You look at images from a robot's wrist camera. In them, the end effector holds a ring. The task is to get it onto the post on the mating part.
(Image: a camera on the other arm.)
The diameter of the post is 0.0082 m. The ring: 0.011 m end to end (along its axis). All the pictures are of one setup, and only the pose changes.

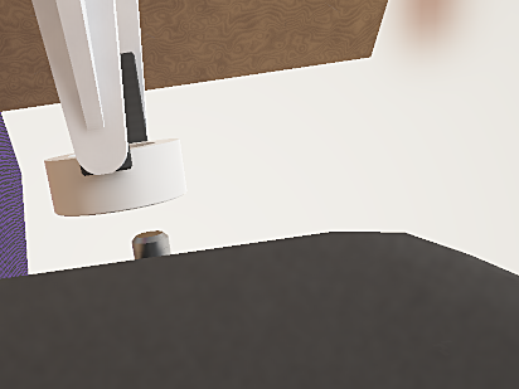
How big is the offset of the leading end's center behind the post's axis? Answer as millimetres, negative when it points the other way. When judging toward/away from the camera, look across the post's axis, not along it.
-0.3
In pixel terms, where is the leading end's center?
(121, 201)
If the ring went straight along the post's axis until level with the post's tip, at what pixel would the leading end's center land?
(127, 238)

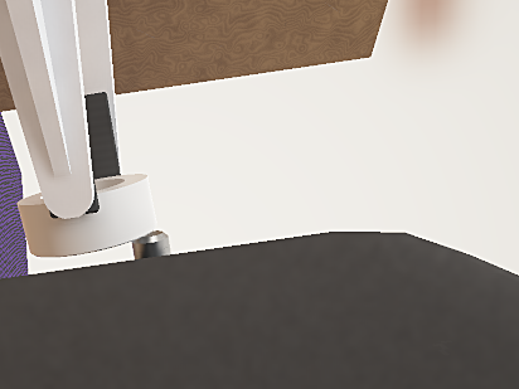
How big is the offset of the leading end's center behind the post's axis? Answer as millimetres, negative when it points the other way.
2.6
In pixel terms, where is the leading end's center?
(94, 238)
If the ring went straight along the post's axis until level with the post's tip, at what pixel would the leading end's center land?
(94, 241)

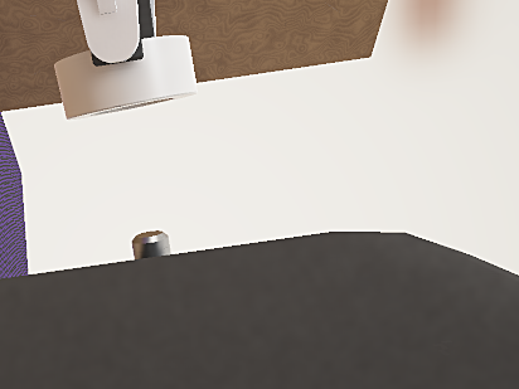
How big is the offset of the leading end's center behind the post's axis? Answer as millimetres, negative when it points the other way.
5.1
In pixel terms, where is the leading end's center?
(132, 106)
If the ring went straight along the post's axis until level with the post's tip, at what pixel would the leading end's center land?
(152, 229)

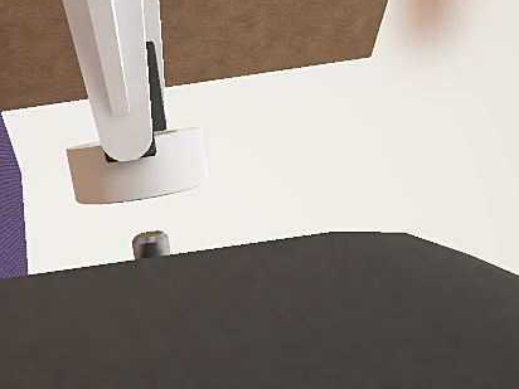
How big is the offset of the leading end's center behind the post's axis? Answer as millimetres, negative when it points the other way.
0.0
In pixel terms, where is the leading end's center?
(142, 190)
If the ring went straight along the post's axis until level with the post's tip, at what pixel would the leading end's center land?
(149, 234)

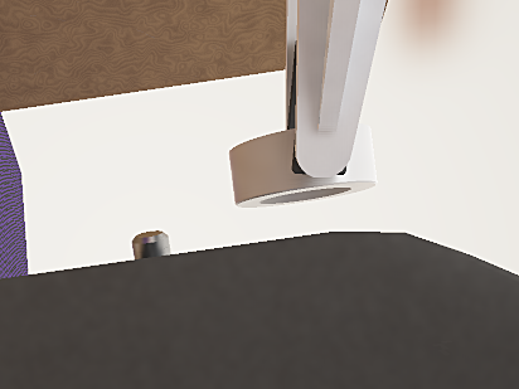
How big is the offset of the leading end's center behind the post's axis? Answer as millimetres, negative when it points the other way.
-2.0
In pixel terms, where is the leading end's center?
(304, 196)
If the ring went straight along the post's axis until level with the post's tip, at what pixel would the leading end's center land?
(305, 214)

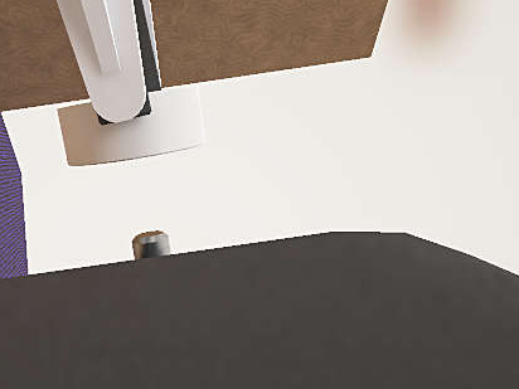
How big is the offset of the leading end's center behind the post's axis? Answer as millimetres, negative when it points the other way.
-3.0
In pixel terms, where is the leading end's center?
(136, 153)
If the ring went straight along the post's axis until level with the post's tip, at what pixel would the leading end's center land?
(150, 236)

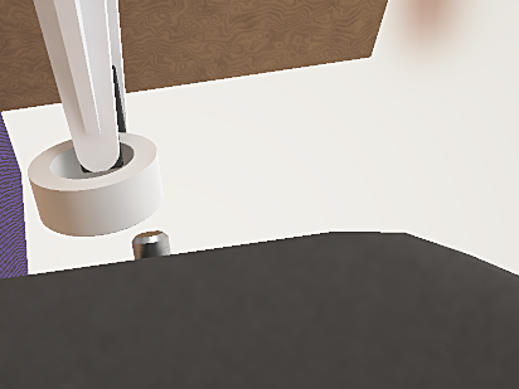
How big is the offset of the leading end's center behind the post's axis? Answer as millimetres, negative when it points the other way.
9.0
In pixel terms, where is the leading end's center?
(101, 203)
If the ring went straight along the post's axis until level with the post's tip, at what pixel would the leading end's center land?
(107, 233)

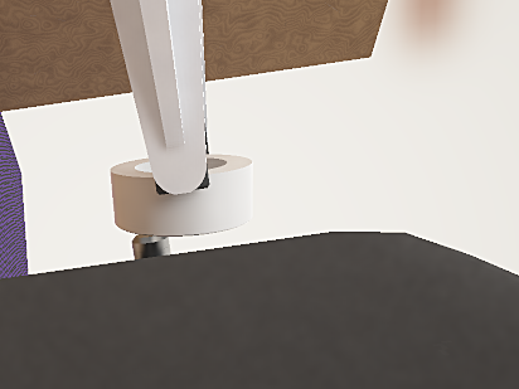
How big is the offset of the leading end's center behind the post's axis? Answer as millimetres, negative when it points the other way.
-5.3
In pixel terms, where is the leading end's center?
(183, 218)
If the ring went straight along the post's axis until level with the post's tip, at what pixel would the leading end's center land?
(185, 233)
